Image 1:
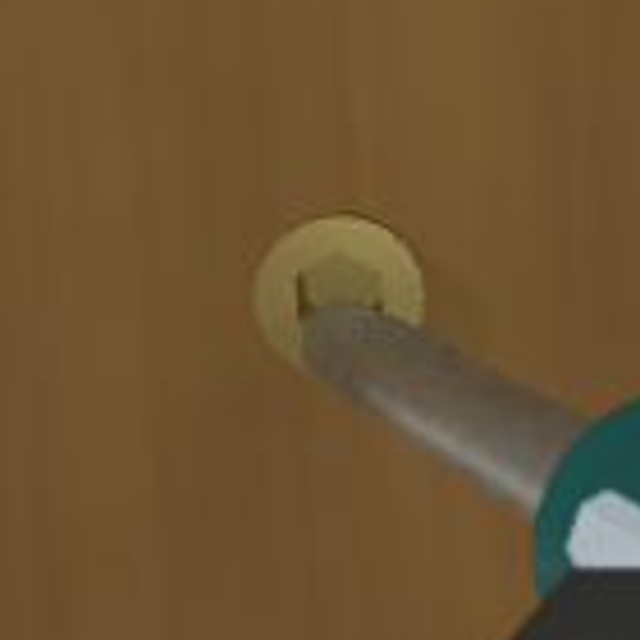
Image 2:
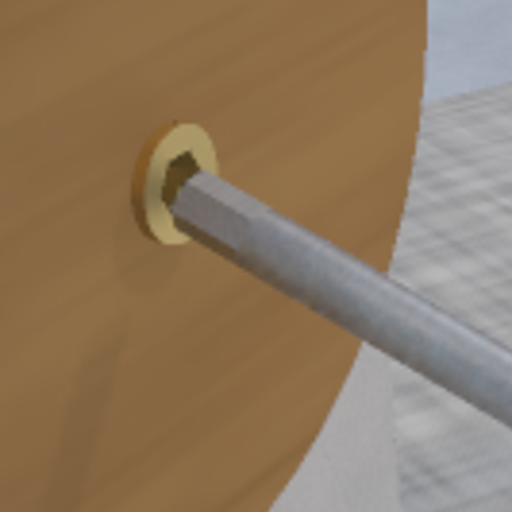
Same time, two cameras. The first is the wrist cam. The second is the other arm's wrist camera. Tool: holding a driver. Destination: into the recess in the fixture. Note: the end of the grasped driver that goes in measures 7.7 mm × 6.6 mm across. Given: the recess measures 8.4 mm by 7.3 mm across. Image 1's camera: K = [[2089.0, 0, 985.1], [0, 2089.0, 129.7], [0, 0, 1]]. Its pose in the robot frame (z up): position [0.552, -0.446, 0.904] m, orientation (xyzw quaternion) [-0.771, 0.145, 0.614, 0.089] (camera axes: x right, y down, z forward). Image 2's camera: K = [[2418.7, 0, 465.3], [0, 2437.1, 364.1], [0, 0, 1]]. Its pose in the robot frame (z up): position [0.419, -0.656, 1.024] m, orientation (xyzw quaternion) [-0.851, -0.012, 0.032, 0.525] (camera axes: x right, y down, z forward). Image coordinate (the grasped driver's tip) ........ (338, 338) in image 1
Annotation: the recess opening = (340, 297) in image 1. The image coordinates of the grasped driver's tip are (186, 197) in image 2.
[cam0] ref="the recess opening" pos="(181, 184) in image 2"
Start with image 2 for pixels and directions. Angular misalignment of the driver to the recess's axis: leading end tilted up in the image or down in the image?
up

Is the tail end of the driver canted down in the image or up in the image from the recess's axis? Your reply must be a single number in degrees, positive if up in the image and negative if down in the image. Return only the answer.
-18

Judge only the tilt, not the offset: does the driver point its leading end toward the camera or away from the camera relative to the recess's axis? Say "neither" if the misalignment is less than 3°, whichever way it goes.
toward

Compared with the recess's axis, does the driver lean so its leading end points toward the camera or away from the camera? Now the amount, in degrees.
10° toward

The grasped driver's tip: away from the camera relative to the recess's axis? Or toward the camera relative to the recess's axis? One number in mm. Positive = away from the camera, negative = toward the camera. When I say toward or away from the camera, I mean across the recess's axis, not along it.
-2.7
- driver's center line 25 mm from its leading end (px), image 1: (437, 396)
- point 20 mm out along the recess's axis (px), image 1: (323, 350)
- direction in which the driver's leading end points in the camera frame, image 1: [-0.56, -0.10, 0.82]
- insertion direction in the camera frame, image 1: [-0.23, -0.13, 0.96]
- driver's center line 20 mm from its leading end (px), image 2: (327, 280)
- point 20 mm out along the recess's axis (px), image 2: (324, 213)
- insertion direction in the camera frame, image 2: [-0.86, -0.19, 0.47]
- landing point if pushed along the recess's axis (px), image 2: (166, 193)
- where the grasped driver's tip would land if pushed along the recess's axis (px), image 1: (340, 330)
